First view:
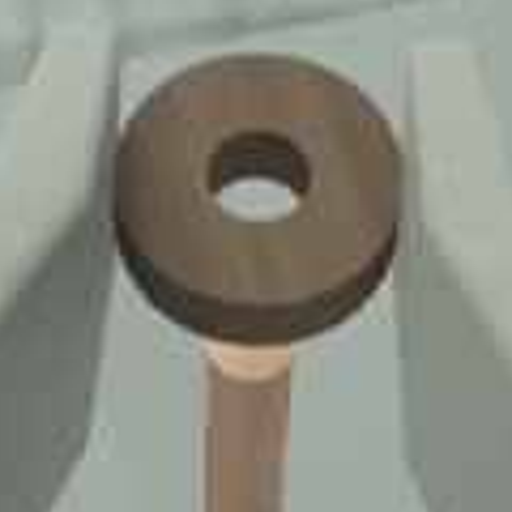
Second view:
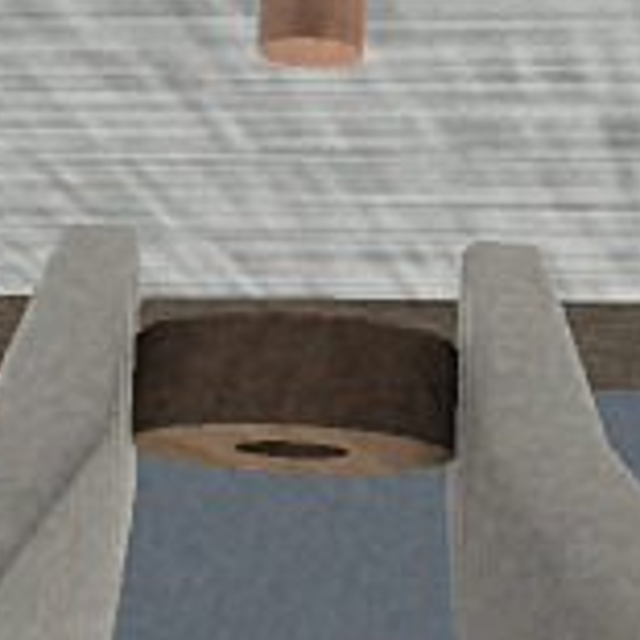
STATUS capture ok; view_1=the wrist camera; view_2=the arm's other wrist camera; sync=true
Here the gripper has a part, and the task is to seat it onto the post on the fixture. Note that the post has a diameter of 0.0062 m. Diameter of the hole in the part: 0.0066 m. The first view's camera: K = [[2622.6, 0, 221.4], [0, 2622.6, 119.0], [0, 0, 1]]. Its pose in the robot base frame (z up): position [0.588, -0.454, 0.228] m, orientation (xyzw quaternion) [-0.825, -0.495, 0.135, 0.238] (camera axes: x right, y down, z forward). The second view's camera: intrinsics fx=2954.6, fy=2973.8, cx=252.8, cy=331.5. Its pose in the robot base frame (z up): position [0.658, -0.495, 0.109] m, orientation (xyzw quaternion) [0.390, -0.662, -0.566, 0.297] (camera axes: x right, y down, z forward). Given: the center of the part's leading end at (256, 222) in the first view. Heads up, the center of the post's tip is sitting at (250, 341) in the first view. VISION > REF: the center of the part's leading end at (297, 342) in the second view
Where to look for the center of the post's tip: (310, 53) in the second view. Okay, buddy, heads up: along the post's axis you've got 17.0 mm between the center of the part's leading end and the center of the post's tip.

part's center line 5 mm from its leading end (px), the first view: (258, 184)
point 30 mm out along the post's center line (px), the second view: (286, 571)
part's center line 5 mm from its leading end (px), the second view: (292, 429)
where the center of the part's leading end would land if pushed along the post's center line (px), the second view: (310, 53)
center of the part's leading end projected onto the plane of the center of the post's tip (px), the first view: (250, 340)
